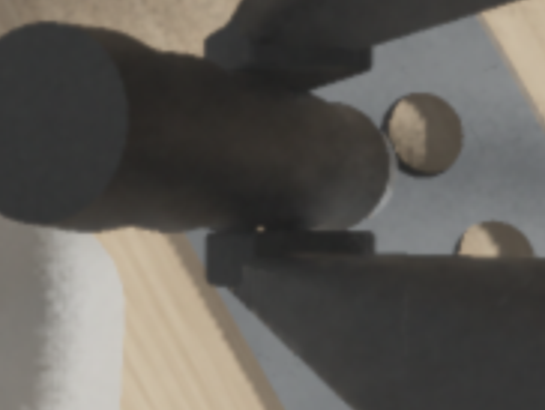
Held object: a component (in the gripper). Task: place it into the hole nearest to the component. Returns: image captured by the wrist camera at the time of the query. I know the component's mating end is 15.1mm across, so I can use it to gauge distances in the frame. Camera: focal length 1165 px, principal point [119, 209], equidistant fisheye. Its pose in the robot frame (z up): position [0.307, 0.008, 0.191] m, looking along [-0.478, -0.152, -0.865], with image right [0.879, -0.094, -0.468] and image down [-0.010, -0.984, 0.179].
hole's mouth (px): [421, 135]
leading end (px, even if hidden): [346, 170]
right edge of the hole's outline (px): [463, 138]
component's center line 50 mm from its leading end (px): [195, 146]
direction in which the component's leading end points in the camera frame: [0.48, 0.02, 0.88]
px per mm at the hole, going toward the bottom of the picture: 5.3
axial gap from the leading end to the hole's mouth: 59.8 mm
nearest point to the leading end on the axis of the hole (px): [323, 186]
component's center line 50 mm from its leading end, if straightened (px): [201, 243]
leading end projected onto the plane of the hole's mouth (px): [438, 123]
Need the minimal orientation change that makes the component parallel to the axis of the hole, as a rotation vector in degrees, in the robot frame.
[11, 0, 0]
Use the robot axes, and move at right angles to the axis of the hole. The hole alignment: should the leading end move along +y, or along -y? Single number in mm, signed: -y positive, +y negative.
+2.2
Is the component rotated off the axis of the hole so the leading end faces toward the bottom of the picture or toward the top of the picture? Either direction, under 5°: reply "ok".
down
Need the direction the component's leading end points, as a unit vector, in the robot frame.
[0.01, -0.20, -0.98]
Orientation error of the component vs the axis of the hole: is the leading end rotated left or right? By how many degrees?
right, 1°
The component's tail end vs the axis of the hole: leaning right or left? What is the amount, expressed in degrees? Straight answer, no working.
left, 1°
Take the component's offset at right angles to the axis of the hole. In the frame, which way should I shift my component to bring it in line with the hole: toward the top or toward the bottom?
bottom
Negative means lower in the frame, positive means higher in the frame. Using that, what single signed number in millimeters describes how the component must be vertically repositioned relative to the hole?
-2.6 mm
